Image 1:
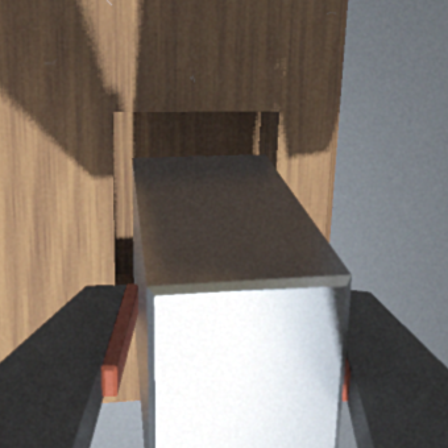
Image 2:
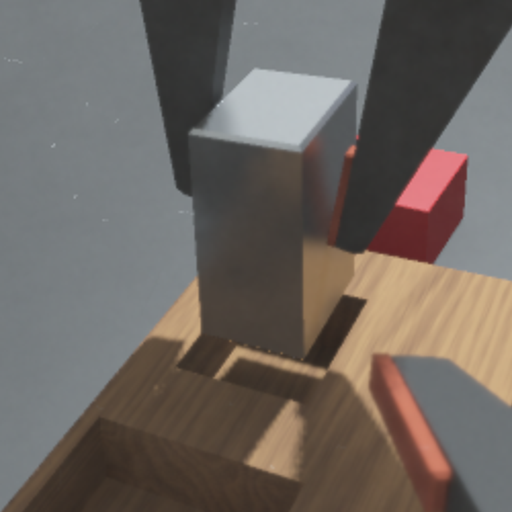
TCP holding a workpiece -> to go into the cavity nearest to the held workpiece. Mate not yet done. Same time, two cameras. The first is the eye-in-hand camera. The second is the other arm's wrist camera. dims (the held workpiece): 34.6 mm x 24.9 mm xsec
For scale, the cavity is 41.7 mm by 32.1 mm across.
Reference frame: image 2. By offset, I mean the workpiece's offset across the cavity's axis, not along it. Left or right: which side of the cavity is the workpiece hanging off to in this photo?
right
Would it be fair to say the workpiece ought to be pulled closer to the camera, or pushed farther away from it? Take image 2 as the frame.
pulled
